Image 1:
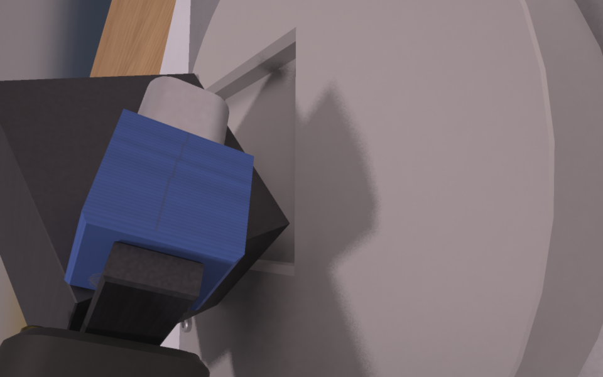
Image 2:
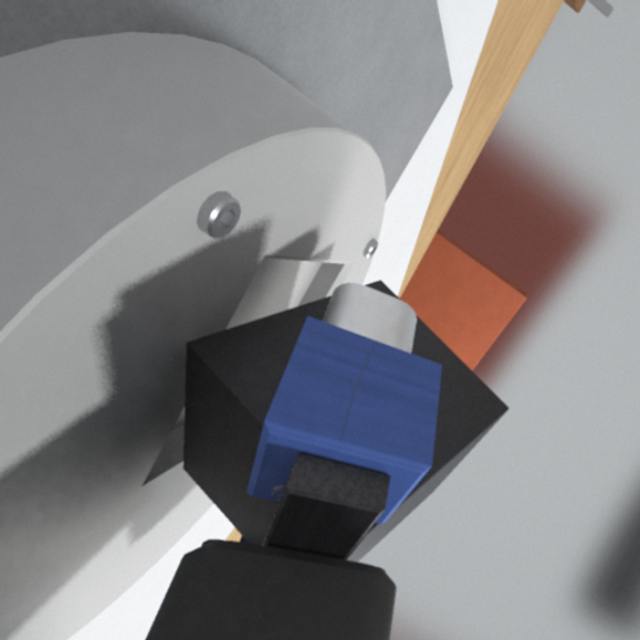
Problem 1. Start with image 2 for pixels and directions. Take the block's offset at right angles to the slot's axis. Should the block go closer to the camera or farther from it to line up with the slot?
Farther
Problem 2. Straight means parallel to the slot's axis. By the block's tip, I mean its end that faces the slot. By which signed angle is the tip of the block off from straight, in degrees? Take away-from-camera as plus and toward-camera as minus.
+12.4°
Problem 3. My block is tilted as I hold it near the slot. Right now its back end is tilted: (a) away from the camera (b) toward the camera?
b
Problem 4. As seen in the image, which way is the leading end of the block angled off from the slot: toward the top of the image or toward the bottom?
top
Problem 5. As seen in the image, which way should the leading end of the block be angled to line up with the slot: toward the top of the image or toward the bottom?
bottom
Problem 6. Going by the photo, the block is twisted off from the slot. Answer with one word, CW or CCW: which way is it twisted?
CCW
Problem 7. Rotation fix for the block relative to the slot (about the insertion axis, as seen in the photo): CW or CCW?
CW
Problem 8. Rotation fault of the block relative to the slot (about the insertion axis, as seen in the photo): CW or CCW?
CCW
